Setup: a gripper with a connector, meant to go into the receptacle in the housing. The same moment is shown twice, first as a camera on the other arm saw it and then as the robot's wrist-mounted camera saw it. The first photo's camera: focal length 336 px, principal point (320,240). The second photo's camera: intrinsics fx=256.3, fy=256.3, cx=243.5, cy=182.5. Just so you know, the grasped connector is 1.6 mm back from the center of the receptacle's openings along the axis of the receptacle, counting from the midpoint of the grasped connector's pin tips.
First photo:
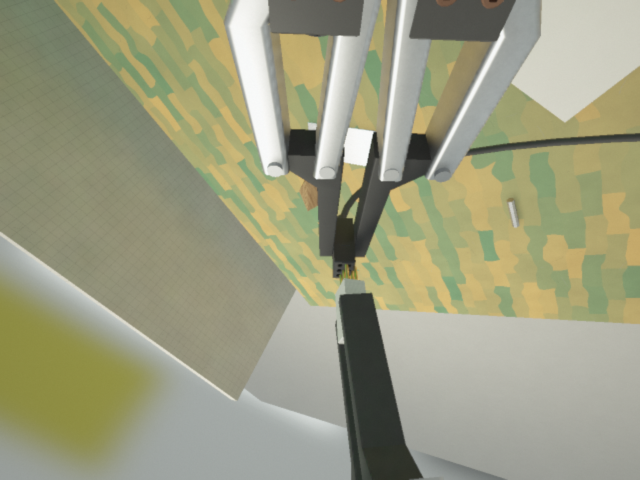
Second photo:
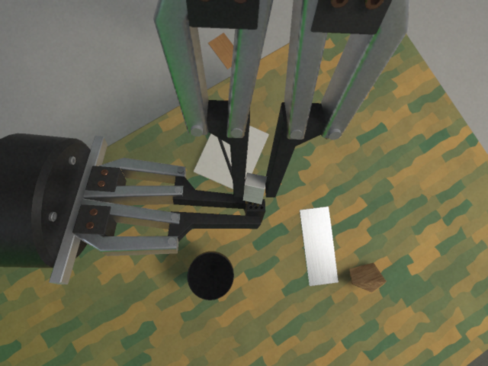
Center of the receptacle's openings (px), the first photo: (343,270)
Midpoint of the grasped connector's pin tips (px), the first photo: (347,271)
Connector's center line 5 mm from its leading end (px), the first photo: (348,281)
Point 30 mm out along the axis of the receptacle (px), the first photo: (346,342)
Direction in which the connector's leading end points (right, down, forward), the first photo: [-0.02, -0.76, 0.65]
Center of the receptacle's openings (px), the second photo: (256,204)
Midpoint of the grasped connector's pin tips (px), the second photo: (252,201)
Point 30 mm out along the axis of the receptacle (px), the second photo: (260,184)
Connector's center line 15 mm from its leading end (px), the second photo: (254,191)
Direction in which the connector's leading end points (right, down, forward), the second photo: [-0.03, 0.48, 0.88]
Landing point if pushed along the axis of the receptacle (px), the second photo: (252,202)
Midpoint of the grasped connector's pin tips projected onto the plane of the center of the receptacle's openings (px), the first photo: (347,267)

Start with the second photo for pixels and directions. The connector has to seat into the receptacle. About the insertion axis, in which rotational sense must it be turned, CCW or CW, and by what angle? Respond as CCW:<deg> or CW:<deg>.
CCW:13

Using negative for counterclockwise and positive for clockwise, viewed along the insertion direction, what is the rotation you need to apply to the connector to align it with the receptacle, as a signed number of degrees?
-13°

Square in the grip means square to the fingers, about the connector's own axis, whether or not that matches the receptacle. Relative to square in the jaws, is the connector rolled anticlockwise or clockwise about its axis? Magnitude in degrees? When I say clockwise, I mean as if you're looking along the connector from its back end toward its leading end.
Clockwise, 13 degrees

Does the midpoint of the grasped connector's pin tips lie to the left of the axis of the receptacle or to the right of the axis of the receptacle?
Left

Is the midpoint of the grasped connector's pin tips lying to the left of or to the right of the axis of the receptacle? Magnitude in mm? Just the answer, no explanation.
Left, 2.5 mm

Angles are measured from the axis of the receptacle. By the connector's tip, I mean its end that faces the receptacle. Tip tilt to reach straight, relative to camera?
2° away from the camera.

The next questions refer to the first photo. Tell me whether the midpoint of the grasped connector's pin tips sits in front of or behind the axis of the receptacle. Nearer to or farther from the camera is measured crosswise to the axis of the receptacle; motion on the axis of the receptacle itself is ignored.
In front

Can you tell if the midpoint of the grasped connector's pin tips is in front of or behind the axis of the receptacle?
In front
